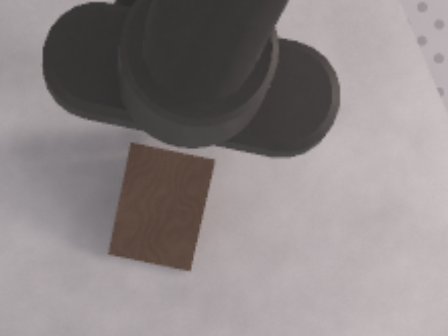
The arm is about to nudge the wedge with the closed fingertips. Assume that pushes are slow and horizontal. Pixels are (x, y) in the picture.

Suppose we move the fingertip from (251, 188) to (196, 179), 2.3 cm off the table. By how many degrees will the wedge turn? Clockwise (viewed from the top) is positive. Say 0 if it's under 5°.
-14
